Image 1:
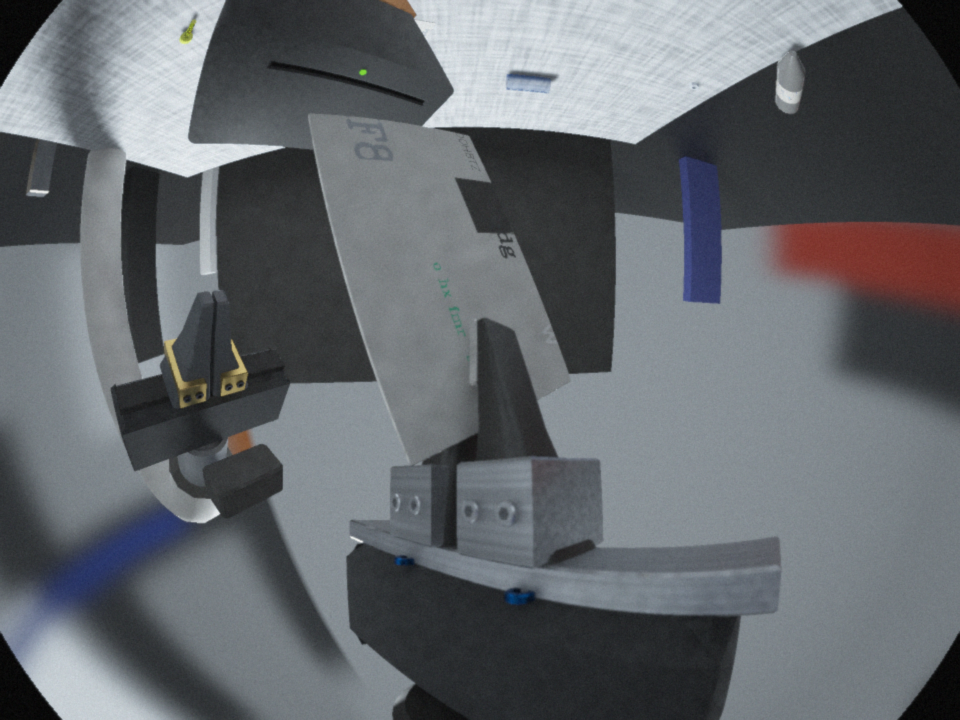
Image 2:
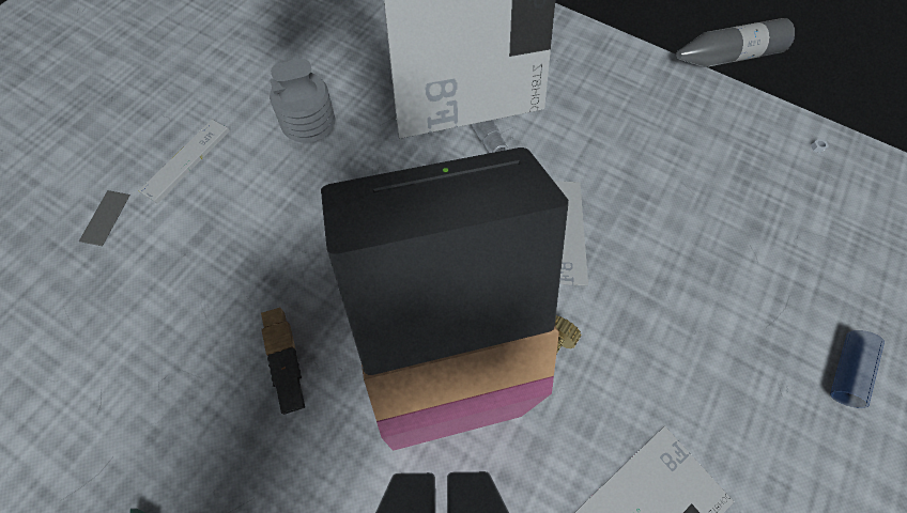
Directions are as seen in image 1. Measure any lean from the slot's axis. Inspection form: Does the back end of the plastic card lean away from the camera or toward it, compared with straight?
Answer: The back end leans 1.9° away from the camera.
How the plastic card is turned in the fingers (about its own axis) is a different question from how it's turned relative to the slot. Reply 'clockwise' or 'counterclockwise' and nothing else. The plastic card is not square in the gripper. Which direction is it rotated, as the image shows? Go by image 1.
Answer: counterclockwise
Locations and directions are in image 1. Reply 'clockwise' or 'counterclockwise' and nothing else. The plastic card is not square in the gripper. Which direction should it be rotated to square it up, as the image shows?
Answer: clockwise
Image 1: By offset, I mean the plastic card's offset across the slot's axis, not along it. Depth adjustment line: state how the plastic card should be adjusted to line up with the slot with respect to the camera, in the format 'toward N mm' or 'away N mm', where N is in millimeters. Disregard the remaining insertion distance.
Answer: toward 6.8 mm
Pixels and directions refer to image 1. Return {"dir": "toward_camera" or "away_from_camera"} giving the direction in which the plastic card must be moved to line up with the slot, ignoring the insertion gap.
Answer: {"dir": "toward_camera"}
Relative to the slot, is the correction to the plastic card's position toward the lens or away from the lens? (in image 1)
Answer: Toward the lens
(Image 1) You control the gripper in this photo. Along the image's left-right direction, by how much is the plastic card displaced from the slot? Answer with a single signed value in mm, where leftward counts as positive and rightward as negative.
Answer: -8.3 mm
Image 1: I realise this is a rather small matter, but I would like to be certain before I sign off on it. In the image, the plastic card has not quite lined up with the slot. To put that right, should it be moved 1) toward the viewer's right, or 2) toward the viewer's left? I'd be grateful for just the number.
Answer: 2
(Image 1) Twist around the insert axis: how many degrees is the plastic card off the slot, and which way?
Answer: 6.0°, counterclockwise
